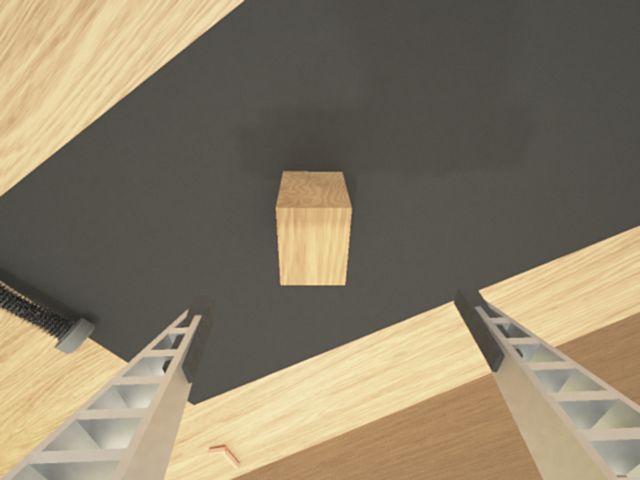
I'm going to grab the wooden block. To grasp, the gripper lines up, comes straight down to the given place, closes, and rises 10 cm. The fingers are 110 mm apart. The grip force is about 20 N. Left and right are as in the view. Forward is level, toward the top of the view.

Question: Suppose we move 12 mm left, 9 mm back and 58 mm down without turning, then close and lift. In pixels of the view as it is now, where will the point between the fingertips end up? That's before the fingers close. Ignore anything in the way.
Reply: [310, 245]

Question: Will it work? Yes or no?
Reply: Yes

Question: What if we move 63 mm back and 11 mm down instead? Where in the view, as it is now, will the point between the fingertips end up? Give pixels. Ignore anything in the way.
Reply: [332, 363]

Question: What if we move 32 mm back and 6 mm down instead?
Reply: [334, 335]

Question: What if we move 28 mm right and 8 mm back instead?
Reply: [395, 310]

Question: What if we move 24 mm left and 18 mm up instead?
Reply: [282, 331]
